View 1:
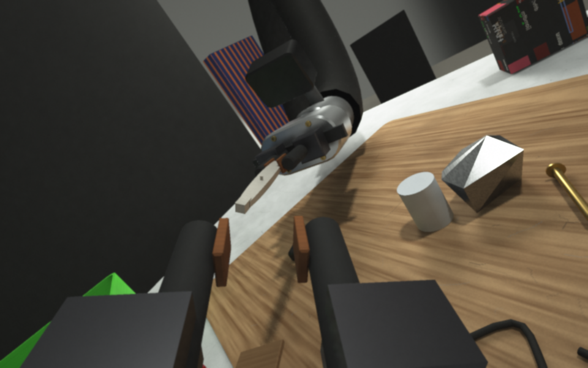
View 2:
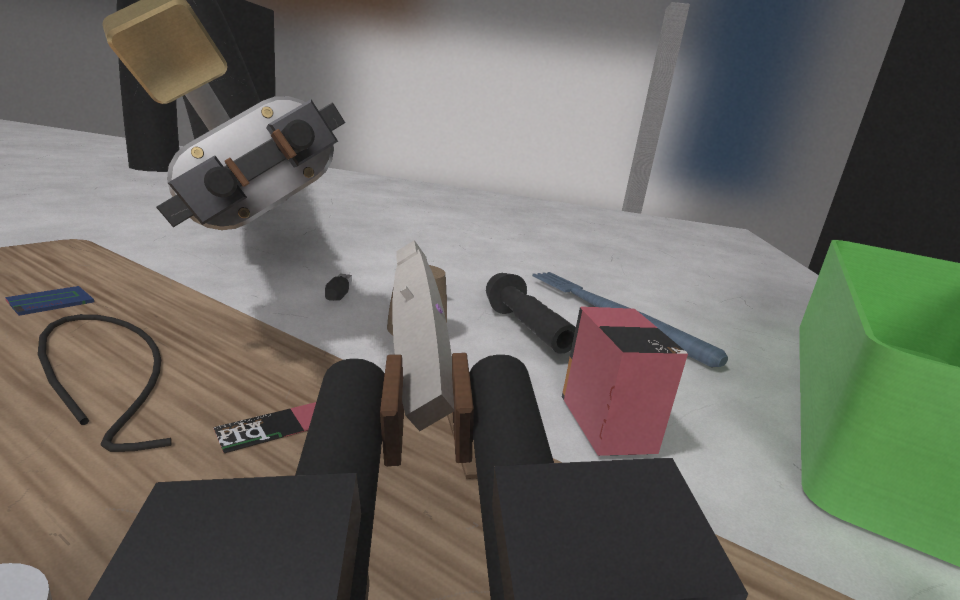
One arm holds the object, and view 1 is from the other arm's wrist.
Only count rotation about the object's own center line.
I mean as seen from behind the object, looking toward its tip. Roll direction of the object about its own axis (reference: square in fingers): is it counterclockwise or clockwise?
counterclockwise
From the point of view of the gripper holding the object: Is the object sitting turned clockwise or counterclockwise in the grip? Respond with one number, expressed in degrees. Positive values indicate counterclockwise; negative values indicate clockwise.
32
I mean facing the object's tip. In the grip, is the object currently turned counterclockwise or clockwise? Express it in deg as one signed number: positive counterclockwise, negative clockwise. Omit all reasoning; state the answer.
-32
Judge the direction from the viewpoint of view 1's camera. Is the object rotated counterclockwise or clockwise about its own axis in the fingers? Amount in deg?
clockwise, 32°
